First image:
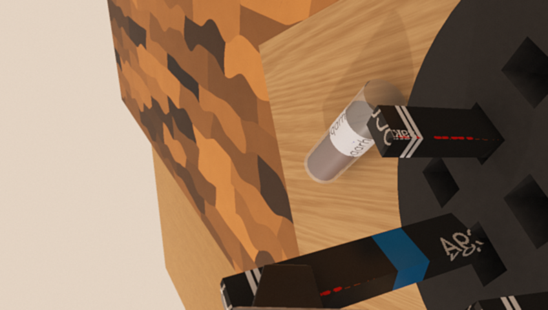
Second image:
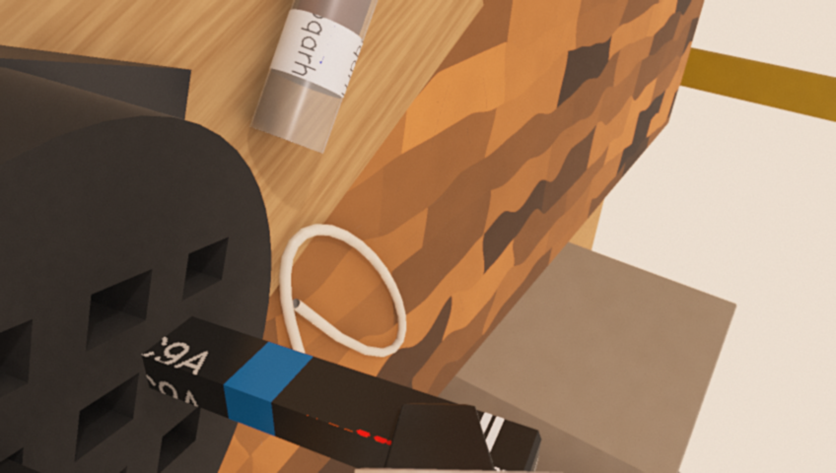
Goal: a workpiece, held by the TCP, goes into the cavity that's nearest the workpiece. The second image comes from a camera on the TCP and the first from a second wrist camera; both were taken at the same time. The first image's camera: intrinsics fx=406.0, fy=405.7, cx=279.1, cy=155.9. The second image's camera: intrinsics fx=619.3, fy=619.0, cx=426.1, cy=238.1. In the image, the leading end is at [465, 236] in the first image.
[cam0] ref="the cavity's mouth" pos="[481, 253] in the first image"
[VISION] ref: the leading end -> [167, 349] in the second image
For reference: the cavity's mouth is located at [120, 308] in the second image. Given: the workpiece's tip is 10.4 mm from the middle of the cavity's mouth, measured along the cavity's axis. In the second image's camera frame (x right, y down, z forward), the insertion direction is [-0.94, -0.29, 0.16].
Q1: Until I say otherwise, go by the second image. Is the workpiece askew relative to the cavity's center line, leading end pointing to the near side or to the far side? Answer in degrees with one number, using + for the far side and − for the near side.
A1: 11
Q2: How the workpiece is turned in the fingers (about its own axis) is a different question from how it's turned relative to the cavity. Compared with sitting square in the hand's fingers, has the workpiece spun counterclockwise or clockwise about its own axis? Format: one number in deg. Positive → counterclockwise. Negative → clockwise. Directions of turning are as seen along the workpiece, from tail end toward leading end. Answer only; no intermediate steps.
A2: -3
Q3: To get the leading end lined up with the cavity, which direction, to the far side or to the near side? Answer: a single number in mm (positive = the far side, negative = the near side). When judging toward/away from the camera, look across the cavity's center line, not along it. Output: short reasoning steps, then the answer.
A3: The second image: leading end at [167, 349], cavity at [120, 308]
The first image: leading end at [465, 236], cavity at [481, 253]
Let g be the gap along the axis, d the offset away from the second image's camera, and s the offset downward in the second image
s ≈ 4.8 mm
In the second image it looks 12.3 mm out along the axis: 0.85 g + 0.53 d - 0.01 s = 12.3
In the first image it looks -6.0 mm across the axis (down is positive): -0.99 d + 0.15 s = -6.0
Solving: g = 10.3 mm, d = 6.8 mm
Final answer: -6.8
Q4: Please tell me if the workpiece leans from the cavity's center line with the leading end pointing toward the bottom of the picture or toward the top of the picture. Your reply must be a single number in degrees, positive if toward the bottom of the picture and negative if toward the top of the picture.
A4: 0
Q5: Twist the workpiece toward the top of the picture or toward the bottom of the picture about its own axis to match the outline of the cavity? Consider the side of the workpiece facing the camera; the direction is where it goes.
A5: up
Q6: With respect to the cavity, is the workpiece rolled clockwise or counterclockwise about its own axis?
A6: counterclockwise
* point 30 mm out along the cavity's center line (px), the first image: [407, 260]
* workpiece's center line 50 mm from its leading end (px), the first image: [331, 278]
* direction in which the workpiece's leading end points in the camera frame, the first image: [0.93, -0.18, 0.32]
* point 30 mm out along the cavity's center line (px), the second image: [246, 353]
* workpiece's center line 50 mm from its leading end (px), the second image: [370, 422]
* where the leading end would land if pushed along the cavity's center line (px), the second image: [126, 335]
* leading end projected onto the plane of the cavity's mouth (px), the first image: [489, 234]
